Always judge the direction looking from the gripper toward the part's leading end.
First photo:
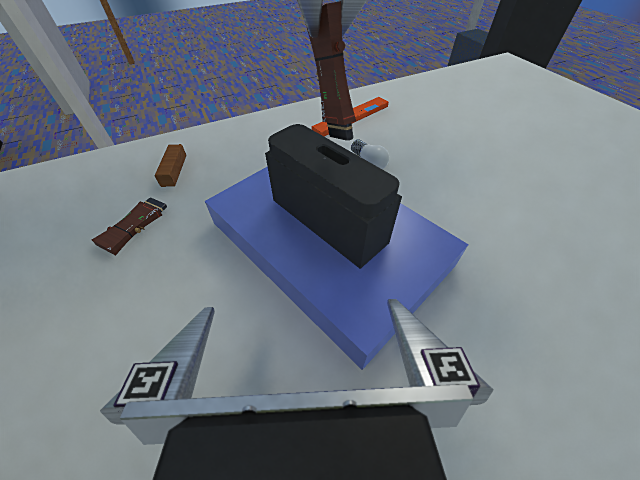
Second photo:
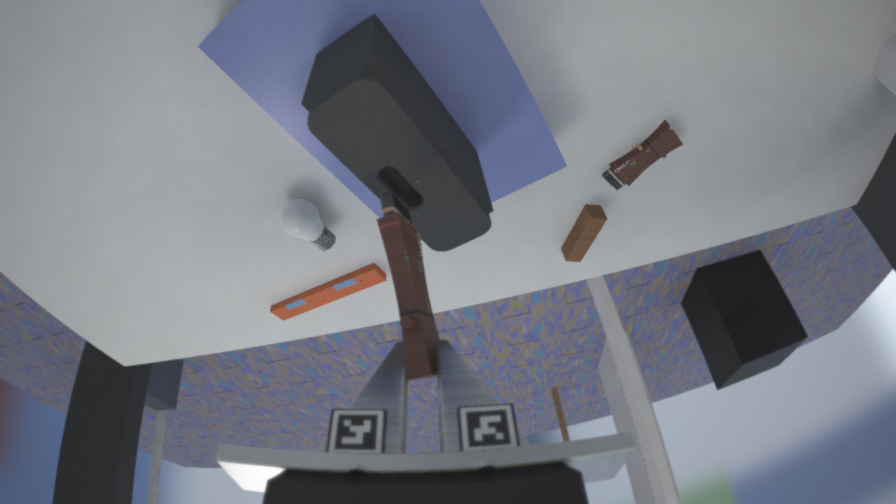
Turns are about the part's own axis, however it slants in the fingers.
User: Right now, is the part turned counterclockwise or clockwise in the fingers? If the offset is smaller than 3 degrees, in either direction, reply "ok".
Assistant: counterclockwise
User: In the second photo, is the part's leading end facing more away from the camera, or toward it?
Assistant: away
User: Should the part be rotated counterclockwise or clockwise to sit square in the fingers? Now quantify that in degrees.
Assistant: clockwise, 14.8 degrees
